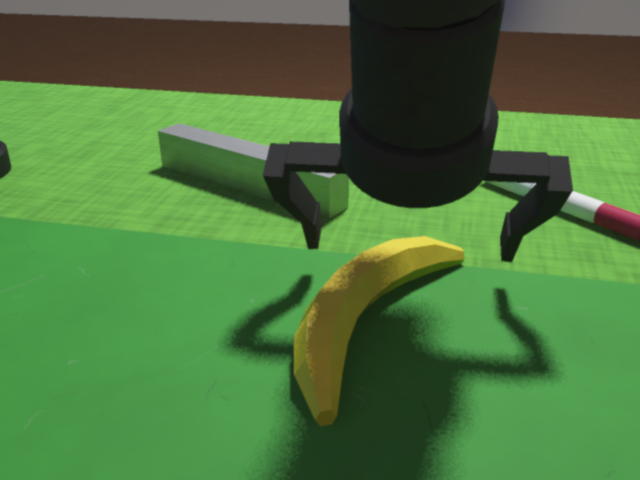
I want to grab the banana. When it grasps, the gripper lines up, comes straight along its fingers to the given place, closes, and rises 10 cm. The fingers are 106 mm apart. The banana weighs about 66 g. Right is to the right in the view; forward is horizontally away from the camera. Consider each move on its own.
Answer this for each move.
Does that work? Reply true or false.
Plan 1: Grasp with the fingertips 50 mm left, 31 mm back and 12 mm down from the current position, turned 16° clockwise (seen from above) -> true
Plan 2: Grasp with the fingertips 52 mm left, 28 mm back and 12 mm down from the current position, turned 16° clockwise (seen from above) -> true
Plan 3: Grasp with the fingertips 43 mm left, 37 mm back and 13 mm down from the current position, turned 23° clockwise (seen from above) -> true
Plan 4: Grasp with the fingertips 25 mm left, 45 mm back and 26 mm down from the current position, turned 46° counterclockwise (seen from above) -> false
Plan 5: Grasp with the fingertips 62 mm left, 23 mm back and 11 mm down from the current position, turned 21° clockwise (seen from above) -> true
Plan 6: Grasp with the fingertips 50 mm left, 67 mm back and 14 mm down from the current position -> true
